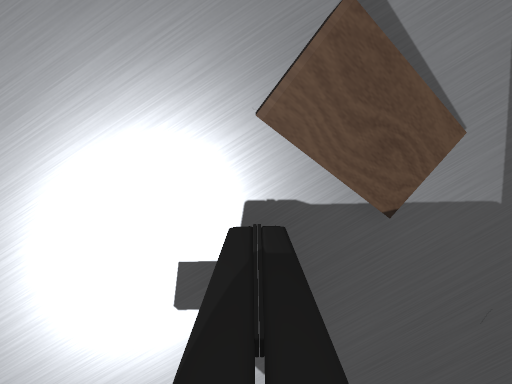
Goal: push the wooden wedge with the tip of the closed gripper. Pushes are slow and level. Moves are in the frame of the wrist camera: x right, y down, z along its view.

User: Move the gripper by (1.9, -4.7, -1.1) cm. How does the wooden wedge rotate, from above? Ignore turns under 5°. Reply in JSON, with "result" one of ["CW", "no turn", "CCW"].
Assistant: {"result": "CW"}

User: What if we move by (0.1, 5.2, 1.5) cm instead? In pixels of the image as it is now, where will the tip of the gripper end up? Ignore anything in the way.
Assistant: (259, 379)
